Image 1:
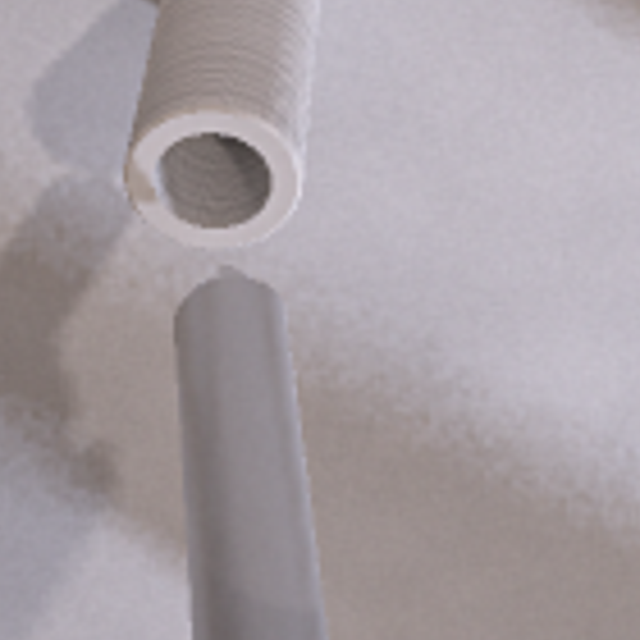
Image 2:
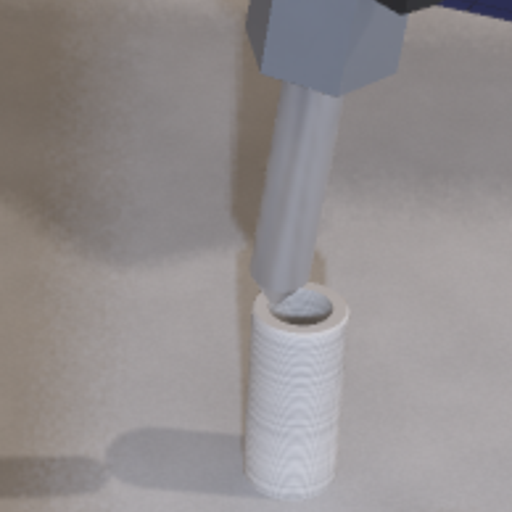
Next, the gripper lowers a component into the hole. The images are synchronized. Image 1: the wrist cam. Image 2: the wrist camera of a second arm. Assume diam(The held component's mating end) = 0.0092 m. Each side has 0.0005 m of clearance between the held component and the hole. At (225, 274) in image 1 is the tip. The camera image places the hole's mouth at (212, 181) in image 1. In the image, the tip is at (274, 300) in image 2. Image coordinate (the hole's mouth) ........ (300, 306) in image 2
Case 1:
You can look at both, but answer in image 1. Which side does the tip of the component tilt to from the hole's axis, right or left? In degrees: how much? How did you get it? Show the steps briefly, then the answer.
Tip at (225, 274)
30 mm back along its center line: (253, 566)
If it were straight, that would be at (185, 568)
The difference has a component of 66.9 px right
At about 14.19 px/mm, that's 66.9 / 14.19 = 4.7 mm
Its tail end leans asin(4.7 / 30) = 9° that way, so its tip points left
=> left, 9°
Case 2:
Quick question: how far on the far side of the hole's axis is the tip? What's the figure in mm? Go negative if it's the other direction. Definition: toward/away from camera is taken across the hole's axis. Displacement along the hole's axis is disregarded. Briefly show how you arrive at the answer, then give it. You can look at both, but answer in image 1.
Image 1: tip at (225, 274), hole at (212, 181)
Image 2: tip at (274, 300), hole at (300, 306)
Let g be the gap along the axis, d the offset away from image 1's camera, and s the offset to the right in image 1
s ≈ 2.2 mm
In image 1 it looks 7.3 mm out along the axis: 0.63 g + 0.77 d - 0.01 s = 7.3
In image 2 it looks 0.8 mm out along the axis: 0.84 g - 0.28 d - 0.47 s = 0.8
Solving: g = 4.2 mm, d = 6.1 mm
=> 6.1
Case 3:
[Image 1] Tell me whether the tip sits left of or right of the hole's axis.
right
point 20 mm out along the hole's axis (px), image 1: (185, 353)
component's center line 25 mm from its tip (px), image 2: (298, 168)
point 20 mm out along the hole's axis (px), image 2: (308, 193)
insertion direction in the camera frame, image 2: [-0.06, 0.93, 0.36]
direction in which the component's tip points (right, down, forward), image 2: [-0.16, 0.87, 0.47]
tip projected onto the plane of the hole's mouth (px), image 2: (272, 323)
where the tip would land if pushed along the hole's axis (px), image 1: (230, 240)
